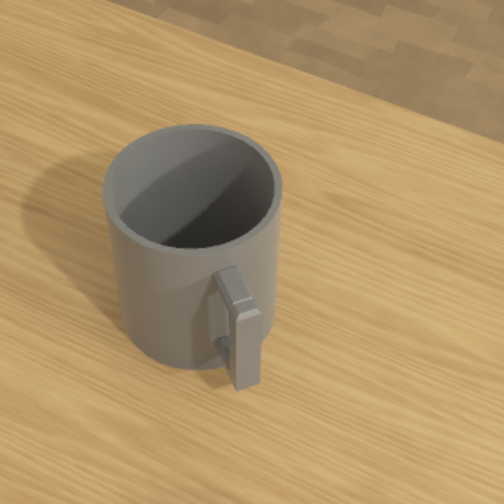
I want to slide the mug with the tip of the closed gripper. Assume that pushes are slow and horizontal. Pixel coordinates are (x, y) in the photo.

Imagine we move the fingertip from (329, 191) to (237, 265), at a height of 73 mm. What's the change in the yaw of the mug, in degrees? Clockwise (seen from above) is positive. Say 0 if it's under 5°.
31
